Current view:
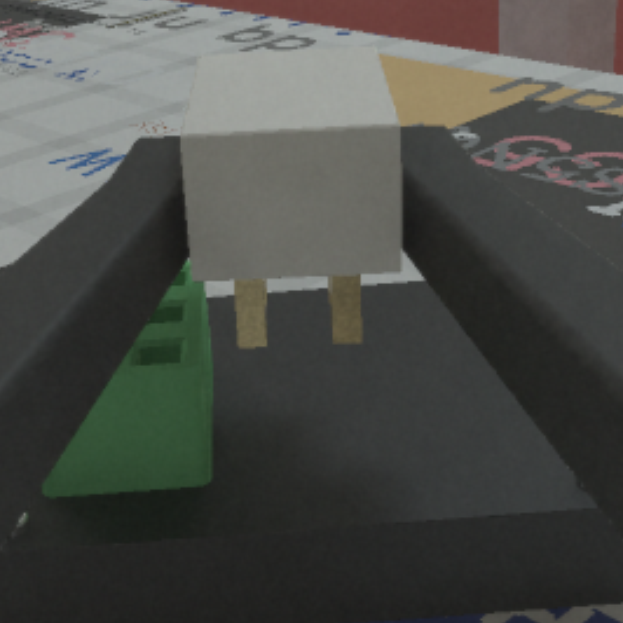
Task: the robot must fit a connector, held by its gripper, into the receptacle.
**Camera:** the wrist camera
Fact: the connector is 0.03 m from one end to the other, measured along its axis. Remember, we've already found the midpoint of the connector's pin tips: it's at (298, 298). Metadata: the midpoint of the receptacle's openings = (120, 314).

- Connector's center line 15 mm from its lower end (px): (293, 195)
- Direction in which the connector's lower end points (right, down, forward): [0.06, 0.91, 0.41]
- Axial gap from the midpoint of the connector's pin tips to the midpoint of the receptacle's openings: 2.2 mm
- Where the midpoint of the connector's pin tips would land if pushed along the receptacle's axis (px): (299, 312)
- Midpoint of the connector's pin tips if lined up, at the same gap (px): (118, 300)
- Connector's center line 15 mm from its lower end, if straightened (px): (291, 195)
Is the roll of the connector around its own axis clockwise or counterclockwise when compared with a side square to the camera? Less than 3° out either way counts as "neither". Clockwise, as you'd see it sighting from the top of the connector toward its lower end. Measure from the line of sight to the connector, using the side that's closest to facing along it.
neither
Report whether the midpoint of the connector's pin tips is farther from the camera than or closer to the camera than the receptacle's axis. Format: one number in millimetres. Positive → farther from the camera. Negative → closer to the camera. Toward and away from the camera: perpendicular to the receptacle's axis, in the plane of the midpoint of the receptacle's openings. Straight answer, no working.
-5.1
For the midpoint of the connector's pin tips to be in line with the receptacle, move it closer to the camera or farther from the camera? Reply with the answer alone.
Farther
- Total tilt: 1°
